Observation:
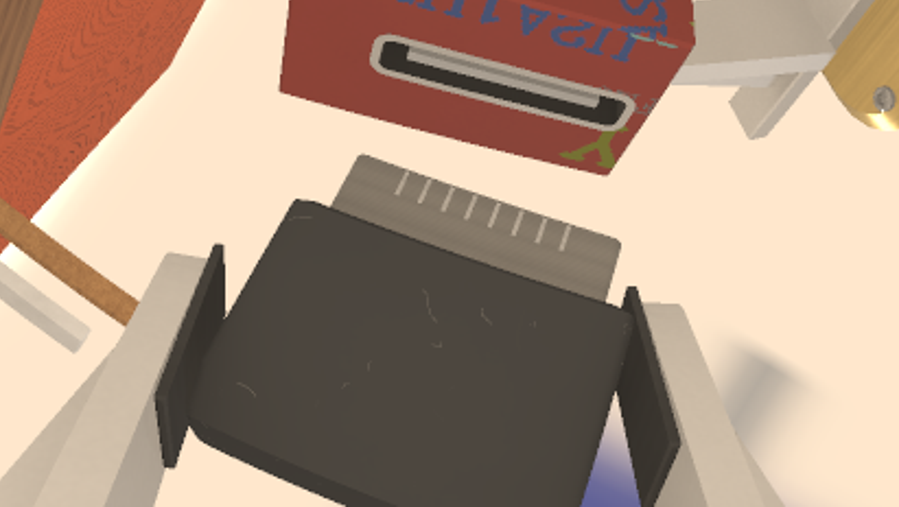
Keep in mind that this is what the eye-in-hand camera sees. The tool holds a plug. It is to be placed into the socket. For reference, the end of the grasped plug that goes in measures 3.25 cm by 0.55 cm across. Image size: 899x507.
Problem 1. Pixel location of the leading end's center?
[486, 208]
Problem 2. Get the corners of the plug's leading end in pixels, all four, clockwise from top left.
[358, 150], [624, 239], [613, 262], [358, 176]
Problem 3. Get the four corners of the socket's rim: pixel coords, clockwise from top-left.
[384, 38], [629, 102], [613, 127], [377, 66]
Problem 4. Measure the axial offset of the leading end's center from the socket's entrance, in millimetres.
19.0
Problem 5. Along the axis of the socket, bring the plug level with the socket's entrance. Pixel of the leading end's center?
[504, 85]
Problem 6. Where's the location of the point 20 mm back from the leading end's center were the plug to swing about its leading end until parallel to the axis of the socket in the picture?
[461, 366]
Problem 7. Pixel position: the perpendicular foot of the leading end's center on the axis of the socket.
[484, 208]
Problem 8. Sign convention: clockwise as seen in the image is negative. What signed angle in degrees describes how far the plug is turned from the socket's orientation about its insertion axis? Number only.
9
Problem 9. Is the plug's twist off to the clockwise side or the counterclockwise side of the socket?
counterclockwise
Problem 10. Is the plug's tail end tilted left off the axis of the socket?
yes
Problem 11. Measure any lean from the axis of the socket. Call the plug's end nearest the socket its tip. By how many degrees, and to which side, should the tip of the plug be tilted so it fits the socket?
11° to the left
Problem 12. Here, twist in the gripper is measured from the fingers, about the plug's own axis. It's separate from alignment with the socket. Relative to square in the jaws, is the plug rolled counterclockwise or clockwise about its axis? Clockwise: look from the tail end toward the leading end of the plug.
counterclockwise
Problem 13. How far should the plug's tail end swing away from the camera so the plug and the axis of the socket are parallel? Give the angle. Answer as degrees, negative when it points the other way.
2
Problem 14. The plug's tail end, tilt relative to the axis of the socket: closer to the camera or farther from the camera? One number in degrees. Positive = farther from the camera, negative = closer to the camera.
-2
